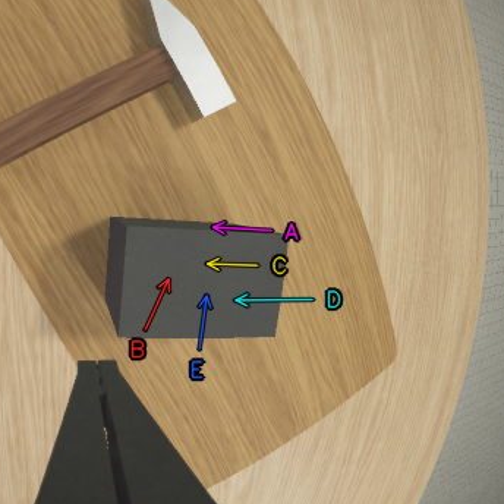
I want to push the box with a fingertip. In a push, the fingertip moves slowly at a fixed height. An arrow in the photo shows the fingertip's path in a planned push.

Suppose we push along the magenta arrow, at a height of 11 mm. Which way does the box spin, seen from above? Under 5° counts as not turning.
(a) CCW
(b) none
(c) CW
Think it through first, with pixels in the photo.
The push goes from (272, 230) to (213, 227).
In the photo, it goes mostly left.
The center of mass is at (187, 271). Projected to the push's height, it's at (174, 263).
The push's line passes above the center of mass.
Pushing left, above the center of mass, turns it counterclockwise.
Answer: a
